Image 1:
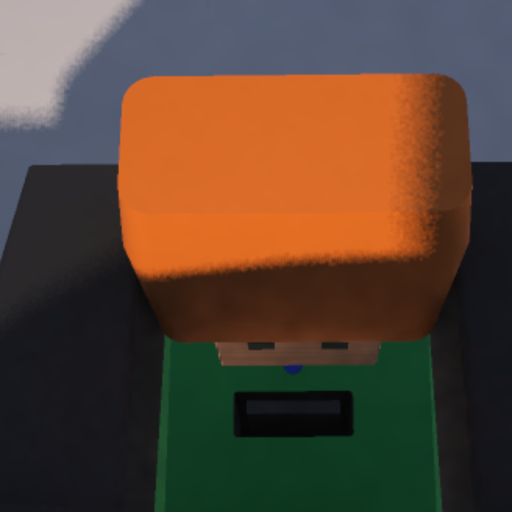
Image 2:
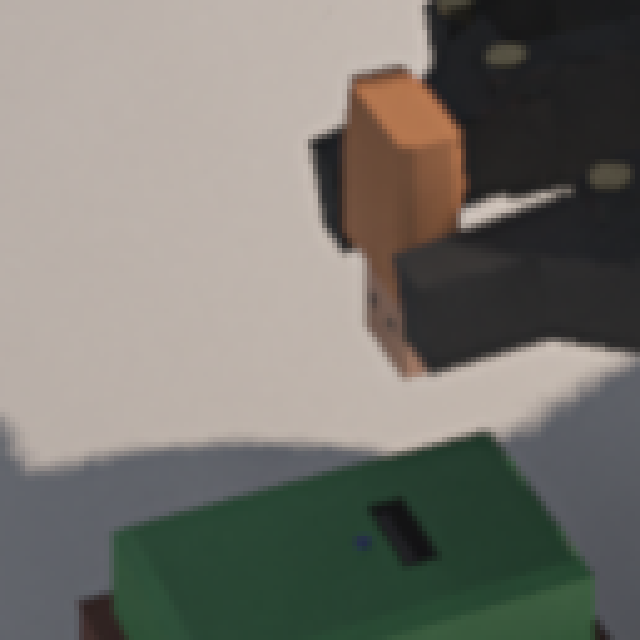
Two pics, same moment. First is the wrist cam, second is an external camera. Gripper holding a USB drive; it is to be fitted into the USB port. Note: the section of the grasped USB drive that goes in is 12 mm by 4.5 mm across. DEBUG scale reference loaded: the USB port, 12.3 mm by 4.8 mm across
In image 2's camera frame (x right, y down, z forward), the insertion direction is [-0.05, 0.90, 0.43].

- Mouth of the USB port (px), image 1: x=293, y=413
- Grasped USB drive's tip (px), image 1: x=298, y=338
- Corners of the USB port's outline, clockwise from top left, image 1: x=233, y=391, x=353, y=390, x=354, y=436, x=232, y=437
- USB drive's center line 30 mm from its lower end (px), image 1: x=294, y=169
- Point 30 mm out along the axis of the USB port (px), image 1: x=289, y=328
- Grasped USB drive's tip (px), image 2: x=400, y=348
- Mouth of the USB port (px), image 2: x=403, y=531
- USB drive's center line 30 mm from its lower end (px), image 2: x=403, y=128
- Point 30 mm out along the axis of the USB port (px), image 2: x=405, y=324
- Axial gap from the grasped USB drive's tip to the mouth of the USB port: 26 mm
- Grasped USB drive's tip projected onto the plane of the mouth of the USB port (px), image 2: x=398, y=529
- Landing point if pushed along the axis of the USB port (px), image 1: x=299, y=410
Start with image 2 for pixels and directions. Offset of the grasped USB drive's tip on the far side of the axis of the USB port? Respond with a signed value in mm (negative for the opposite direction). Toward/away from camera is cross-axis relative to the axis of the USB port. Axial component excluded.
0
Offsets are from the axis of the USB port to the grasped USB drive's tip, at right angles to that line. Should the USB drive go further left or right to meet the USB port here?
right
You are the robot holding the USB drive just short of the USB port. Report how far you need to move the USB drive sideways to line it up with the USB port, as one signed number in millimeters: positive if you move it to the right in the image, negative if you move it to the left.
+1 mm
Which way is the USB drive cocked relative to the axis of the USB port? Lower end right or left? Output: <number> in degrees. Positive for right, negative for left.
0
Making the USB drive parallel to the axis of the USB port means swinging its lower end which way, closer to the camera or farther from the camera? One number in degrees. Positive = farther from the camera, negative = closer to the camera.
0
